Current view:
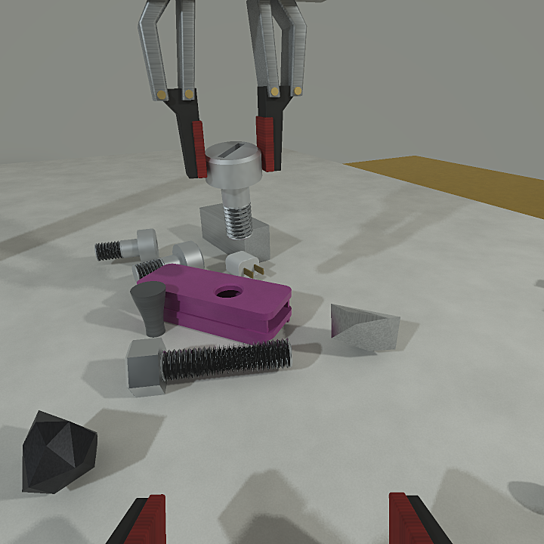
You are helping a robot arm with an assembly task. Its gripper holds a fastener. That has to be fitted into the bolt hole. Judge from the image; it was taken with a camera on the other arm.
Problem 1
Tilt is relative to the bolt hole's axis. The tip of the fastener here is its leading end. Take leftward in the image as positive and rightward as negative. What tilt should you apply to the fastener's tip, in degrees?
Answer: 2°

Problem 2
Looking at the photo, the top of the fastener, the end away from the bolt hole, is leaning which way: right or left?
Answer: left

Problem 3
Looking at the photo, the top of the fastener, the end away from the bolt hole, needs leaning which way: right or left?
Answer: right

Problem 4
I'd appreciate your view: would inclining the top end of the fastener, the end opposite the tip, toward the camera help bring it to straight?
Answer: No

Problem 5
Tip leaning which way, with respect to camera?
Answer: Away from the camera.

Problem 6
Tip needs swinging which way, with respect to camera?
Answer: Toward the camera.

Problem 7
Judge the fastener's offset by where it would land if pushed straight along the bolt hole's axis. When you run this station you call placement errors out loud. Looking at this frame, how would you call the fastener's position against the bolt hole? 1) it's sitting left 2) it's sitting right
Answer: 2

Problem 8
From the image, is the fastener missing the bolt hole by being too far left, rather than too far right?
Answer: No
